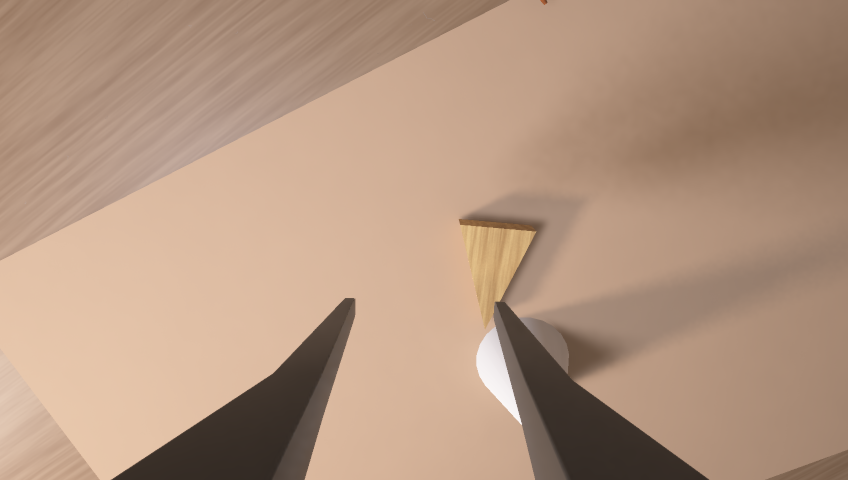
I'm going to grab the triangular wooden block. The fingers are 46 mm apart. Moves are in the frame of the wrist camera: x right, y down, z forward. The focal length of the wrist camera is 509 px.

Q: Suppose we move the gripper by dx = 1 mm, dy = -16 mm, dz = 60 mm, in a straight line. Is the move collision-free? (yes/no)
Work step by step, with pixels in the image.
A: Path of the gripper's tip: (424, 307) to (425, 254)
Height above the table: 123 mm to 61 mm
Nothing is in the way.
Answer: yes
